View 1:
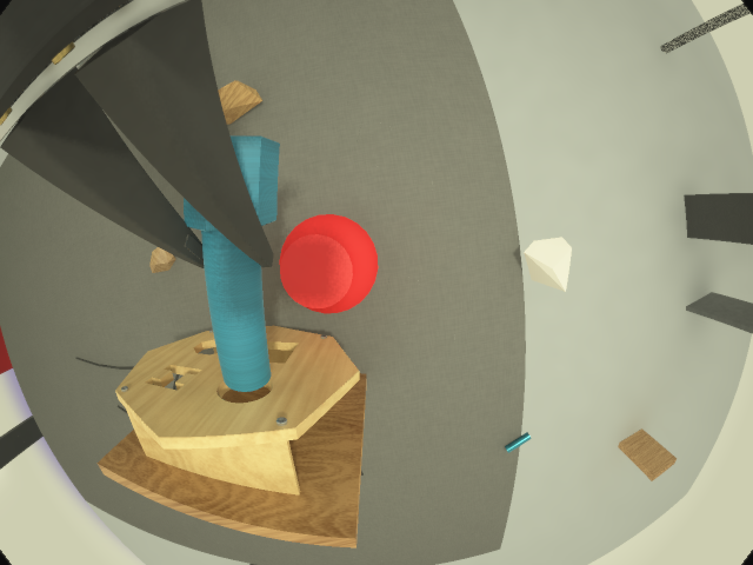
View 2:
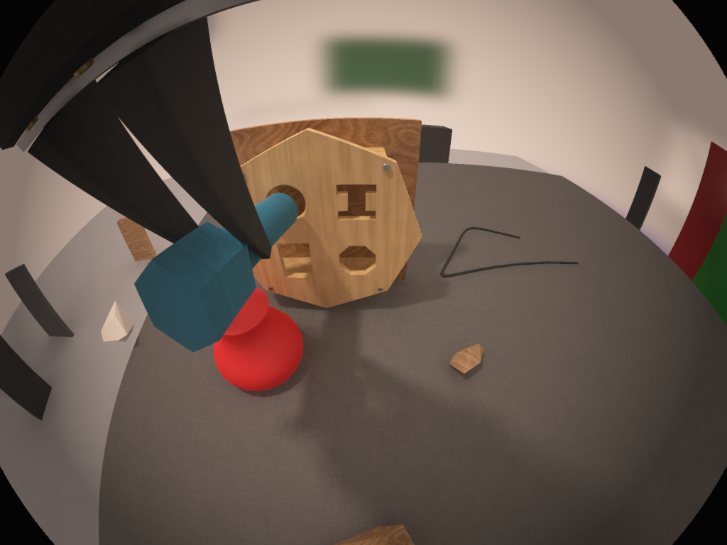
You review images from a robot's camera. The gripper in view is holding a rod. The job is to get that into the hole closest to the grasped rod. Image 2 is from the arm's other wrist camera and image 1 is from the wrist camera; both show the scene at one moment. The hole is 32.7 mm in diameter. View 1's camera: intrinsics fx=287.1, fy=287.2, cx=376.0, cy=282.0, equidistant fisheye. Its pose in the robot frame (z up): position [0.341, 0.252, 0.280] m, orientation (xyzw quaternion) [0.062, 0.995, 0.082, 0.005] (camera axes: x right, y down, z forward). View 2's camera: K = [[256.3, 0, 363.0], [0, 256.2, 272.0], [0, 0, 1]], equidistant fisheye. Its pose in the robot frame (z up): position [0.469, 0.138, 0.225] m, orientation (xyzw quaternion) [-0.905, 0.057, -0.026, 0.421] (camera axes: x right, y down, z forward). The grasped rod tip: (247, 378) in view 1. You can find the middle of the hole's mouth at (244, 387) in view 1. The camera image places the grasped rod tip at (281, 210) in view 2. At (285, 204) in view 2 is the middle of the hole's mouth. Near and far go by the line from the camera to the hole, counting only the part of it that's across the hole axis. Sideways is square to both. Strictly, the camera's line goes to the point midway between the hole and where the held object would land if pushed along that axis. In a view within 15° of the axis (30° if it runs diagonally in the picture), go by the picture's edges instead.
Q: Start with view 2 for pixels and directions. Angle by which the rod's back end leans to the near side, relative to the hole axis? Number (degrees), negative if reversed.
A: 5
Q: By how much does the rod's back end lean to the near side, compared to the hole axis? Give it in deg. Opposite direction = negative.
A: 5
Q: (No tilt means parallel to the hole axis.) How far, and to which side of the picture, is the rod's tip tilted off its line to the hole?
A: 10° to the right
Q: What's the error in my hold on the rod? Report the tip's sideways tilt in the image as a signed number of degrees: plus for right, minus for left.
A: 10°
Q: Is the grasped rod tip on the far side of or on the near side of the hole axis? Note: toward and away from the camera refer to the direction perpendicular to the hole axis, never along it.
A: Far side
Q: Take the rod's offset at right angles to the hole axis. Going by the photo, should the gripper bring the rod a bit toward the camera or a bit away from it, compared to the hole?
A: A bit toward the camera, 2.9 mm.
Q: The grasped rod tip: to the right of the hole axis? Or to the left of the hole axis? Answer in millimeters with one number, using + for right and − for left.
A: -0.8
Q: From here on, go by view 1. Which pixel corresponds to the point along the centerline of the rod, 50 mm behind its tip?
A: (235, 301)
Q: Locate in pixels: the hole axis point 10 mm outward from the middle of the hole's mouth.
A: (241, 372)
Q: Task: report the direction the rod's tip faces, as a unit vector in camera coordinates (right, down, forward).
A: [-0.08, 0.94, 0.33]
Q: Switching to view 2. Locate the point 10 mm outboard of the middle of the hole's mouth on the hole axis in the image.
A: (282, 210)
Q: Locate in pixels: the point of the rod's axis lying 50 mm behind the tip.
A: (252, 233)
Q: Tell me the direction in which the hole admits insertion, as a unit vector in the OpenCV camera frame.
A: [0.00, -0.64, 0.77]
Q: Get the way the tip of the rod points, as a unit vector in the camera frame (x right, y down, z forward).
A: [0.08, -0.50, 0.86]
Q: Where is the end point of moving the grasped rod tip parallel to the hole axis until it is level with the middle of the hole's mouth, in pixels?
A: (283, 207)
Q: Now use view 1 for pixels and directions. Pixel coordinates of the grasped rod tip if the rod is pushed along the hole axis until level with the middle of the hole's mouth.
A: (249, 386)
